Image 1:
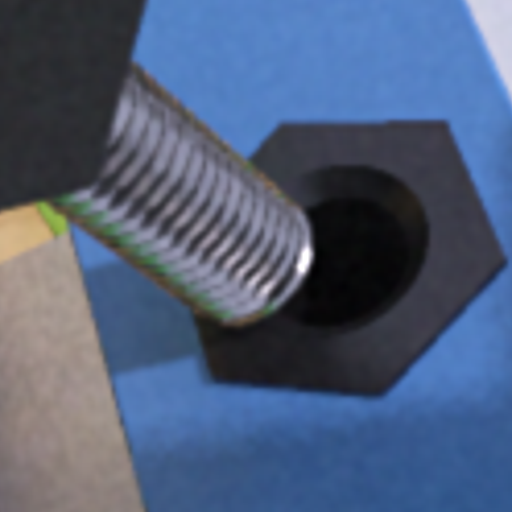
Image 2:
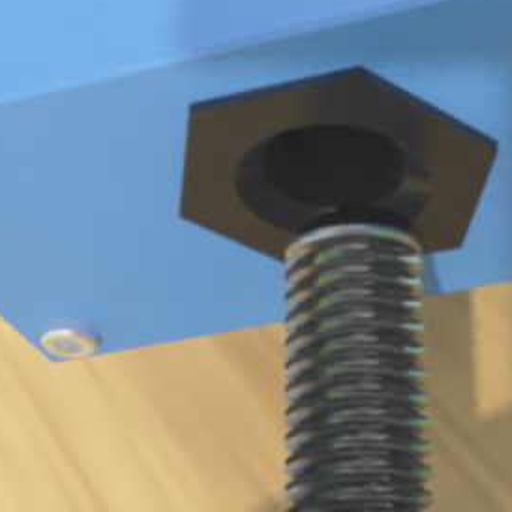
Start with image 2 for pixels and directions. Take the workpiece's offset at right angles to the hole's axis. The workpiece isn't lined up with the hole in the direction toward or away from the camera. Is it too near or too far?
Too far

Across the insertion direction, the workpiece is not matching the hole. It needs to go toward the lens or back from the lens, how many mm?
Toward the lens, 5.8 mm.

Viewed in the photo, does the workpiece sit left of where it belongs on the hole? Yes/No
No

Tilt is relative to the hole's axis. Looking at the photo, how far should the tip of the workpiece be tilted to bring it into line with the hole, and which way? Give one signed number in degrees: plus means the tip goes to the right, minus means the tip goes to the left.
4°

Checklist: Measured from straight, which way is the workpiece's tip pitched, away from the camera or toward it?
The tip is pitched 11° toward the camera.

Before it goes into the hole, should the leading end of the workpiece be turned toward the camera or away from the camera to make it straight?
away

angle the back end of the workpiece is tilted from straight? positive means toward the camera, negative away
-11°
